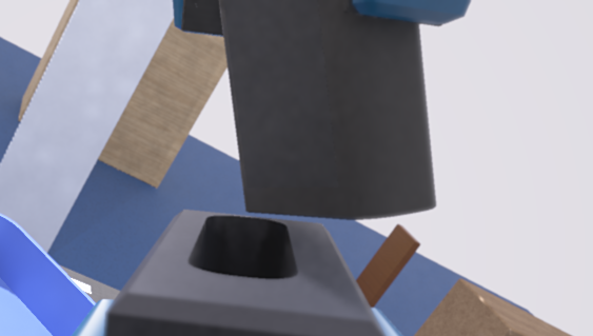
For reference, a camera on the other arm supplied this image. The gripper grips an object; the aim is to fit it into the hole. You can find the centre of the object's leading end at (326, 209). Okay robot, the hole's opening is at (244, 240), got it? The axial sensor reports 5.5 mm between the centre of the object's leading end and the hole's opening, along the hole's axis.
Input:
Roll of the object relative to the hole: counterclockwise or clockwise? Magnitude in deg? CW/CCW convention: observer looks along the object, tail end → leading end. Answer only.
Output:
23 degrees counterclockwise
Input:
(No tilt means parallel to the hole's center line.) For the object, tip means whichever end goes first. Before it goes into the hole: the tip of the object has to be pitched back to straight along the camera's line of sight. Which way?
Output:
Away from the lens
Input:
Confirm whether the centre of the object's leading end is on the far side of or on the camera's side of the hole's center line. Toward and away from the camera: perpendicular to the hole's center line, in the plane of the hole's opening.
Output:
far side
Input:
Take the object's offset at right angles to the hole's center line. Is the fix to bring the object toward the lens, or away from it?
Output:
Toward the lens, 9 mm.
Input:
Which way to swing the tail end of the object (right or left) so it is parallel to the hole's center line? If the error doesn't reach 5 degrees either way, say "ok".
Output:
right
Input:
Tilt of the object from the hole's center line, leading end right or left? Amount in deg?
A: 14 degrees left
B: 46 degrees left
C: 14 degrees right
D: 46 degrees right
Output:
C
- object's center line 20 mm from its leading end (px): (313, 95)
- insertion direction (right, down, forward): [-0.08, 0.97, 0.22]
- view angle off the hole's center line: 79 degrees
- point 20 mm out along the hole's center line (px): (258, 121)
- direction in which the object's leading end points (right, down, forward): [0.14, 0.98, 0.12]
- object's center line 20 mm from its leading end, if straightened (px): (341, 94)
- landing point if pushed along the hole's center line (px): (322, 240)
